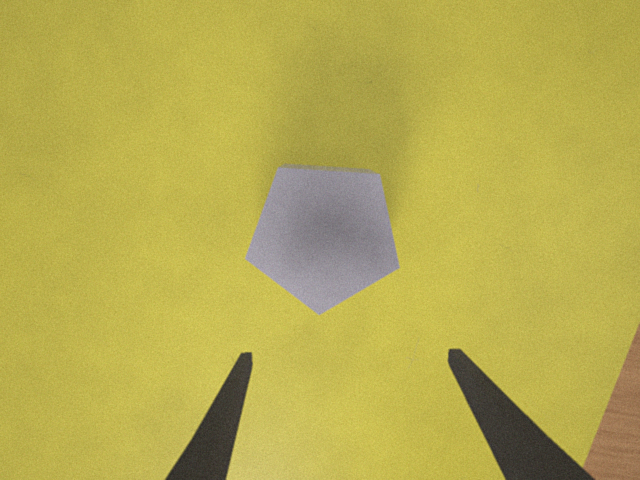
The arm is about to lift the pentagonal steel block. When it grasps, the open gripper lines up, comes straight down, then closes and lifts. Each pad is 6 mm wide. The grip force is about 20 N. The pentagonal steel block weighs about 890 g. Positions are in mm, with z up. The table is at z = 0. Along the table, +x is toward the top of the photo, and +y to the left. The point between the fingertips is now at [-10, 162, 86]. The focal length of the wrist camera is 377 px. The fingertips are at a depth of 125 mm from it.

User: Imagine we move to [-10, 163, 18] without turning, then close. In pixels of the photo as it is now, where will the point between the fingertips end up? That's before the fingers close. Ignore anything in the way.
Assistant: [337, 283]

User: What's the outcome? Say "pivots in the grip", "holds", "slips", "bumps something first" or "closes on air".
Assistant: slips

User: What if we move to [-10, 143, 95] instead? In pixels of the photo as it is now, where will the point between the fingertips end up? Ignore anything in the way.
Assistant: [415, 372]

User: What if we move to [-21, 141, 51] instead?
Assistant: [392, 334]
